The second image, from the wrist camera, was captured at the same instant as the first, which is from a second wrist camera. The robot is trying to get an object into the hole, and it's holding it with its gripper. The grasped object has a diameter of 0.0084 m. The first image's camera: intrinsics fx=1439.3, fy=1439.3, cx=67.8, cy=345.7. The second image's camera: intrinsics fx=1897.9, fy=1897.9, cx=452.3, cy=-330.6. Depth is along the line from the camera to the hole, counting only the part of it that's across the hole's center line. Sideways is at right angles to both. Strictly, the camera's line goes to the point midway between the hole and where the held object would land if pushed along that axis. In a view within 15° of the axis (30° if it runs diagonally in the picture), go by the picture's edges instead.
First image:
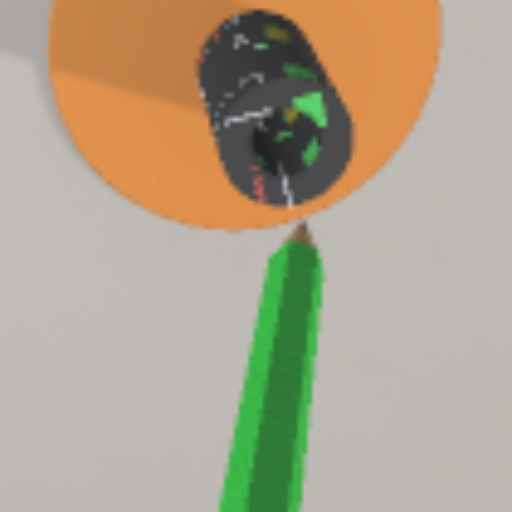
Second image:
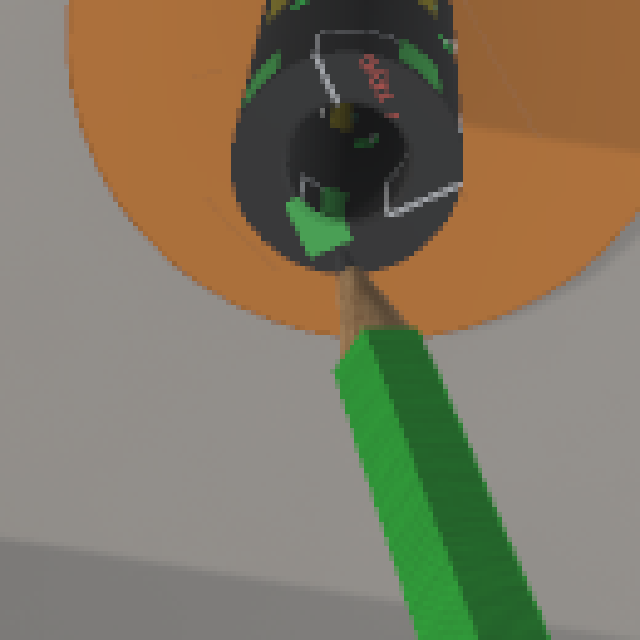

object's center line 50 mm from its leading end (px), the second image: [479, 623]
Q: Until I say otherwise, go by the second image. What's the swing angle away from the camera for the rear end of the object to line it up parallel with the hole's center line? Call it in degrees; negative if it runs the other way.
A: -1
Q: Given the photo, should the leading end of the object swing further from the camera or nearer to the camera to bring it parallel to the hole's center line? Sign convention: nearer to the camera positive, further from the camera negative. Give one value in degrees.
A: -1
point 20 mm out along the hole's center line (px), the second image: [340, 250]
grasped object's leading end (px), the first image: [302, 222]
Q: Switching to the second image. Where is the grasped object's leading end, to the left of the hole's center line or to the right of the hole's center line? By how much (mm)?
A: right, 0.2 mm
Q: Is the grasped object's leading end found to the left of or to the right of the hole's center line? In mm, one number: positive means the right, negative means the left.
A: 0.2
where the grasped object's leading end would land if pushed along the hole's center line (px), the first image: [279, 162]
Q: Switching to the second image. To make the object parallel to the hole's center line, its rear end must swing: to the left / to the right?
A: left
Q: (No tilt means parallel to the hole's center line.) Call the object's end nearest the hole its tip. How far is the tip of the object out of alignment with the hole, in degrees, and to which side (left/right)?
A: 12 degrees, left
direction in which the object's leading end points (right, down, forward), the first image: [0.19, -0.40, 0.90]
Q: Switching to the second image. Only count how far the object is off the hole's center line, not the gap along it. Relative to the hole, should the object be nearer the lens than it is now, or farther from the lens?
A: Farther
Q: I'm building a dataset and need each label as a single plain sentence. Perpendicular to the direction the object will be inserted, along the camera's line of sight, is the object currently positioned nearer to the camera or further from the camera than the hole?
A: It is positioned nearer to the camera.
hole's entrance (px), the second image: [347, 164]
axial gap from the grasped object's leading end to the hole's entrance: 28.3 mm
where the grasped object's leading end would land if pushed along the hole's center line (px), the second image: [351, 130]
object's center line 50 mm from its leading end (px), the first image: [284, 347]
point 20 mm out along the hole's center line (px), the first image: [303, 184]
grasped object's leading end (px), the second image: [342, 253]
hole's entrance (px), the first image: [286, 143]
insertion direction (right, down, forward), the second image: [-0.02, -0.14, 0.99]
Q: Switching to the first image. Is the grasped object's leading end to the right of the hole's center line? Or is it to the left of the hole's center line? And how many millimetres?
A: left, 2.3 mm
